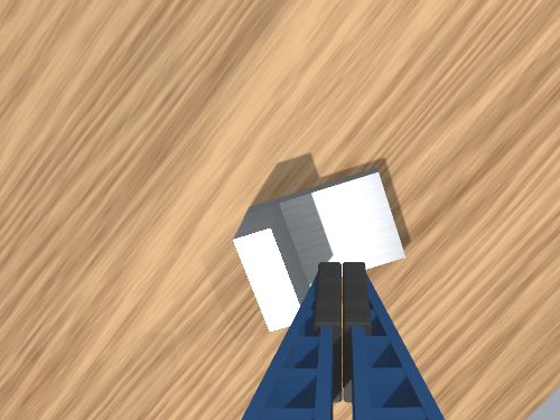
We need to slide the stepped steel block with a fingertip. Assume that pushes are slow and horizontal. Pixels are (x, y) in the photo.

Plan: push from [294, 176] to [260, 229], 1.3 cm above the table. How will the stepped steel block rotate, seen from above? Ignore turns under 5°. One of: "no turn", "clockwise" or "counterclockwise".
counterclockwise

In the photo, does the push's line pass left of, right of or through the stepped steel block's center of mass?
Left of it

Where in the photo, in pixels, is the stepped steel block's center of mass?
[303, 247]

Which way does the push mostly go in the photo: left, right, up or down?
down
